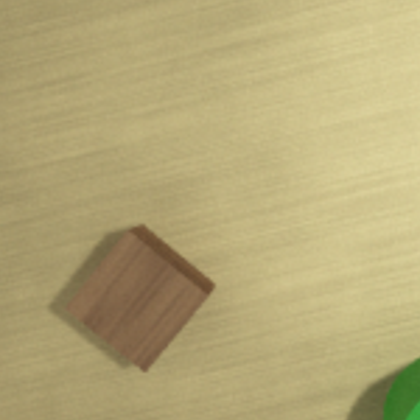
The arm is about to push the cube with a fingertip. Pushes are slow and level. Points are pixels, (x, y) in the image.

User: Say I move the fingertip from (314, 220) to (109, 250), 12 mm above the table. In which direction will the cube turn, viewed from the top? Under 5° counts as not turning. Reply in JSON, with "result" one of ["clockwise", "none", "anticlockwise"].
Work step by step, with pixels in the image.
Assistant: In the image, it goes mostly left.
The center of mass is at (143, 296).
The push's line passes above the center of mass.
Pushing left, above the center of mass, turns it counterclockwise.
Answer: {"result": "anticlockwise"}
